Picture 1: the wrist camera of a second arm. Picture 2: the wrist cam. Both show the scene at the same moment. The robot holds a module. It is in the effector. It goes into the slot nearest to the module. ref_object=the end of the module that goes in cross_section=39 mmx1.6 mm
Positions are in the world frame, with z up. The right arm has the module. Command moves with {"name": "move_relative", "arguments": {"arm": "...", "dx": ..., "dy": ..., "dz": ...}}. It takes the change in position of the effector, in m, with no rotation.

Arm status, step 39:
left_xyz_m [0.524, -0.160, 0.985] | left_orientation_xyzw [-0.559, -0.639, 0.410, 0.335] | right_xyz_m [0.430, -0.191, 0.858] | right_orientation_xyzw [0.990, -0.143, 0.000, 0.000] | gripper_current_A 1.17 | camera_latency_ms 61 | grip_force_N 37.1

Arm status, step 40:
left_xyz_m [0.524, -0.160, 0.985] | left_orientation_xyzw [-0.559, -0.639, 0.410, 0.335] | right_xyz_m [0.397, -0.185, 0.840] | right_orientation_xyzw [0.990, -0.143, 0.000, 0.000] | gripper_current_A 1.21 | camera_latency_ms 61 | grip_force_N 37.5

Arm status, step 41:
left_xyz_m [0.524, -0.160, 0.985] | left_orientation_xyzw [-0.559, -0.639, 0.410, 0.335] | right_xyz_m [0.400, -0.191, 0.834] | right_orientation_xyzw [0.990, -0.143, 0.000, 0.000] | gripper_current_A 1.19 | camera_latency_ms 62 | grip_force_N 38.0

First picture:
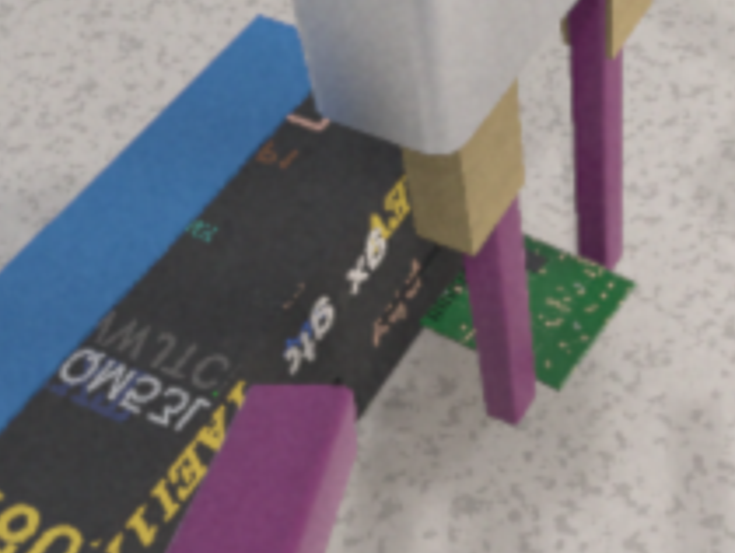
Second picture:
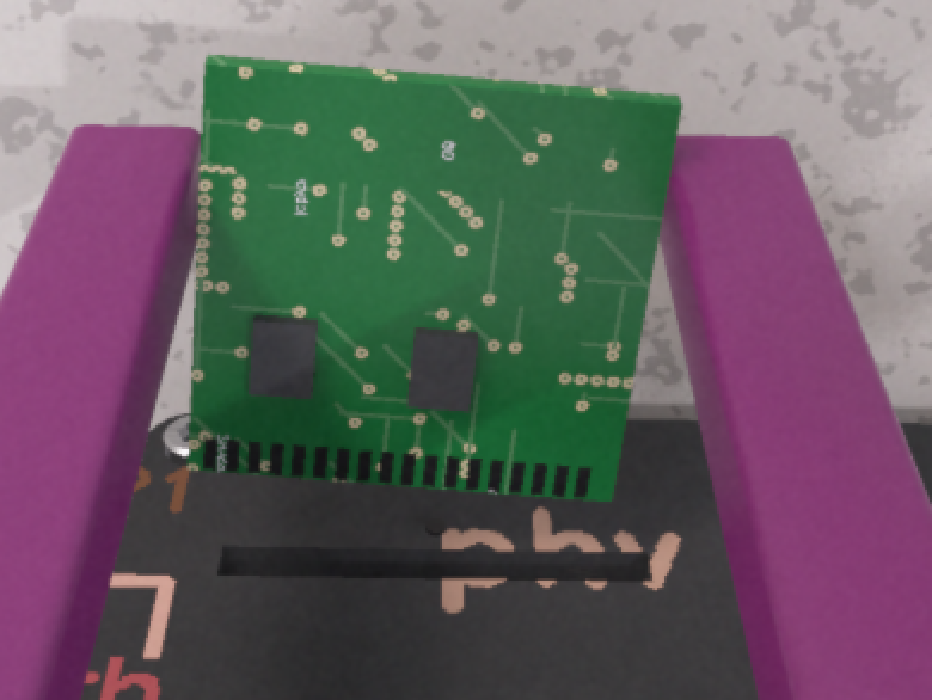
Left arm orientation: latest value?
[-0.559, -0.639, 0.410, 0.335]
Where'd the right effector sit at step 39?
[0.430, -0.191, 0.858]
